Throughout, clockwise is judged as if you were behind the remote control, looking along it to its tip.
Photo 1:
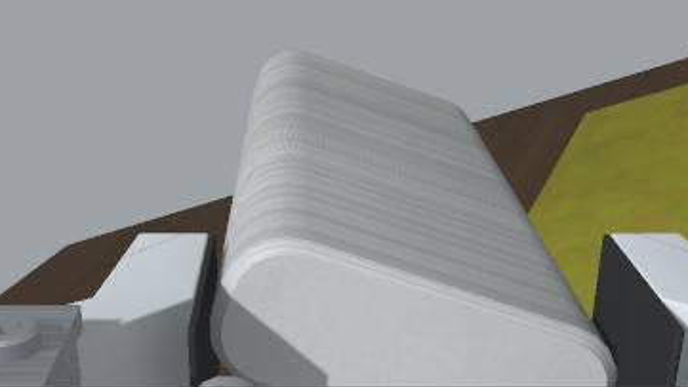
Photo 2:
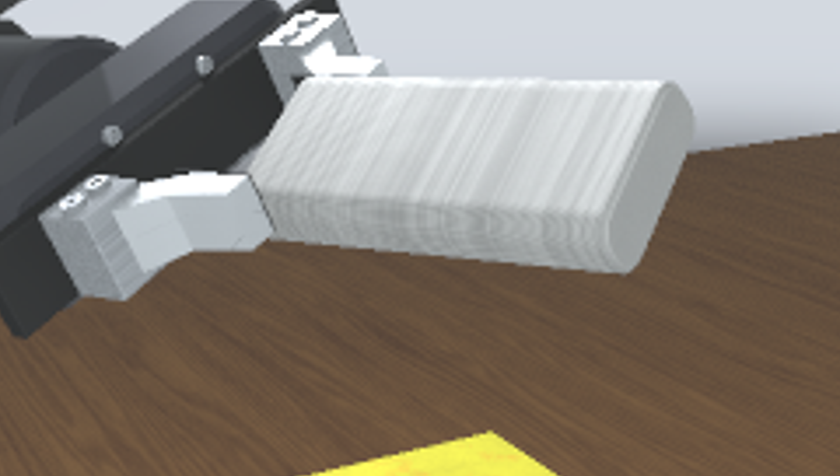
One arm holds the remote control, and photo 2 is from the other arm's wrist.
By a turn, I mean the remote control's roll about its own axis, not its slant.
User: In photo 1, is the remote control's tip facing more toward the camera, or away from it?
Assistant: away
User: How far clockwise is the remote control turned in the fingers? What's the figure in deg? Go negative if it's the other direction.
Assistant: 19
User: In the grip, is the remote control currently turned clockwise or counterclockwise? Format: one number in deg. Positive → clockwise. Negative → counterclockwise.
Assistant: 19
